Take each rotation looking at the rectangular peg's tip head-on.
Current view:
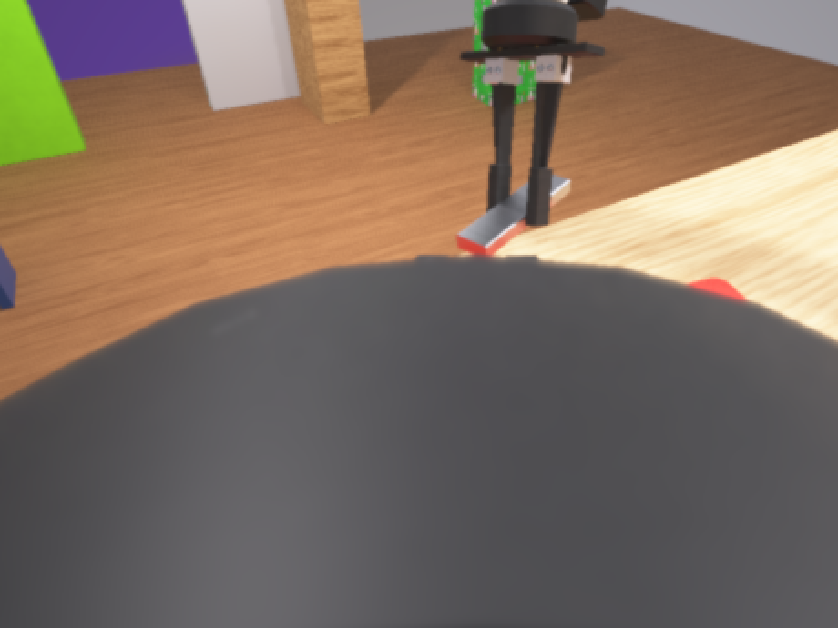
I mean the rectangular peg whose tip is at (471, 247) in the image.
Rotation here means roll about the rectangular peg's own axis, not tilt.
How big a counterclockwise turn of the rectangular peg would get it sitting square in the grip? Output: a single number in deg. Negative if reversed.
+13
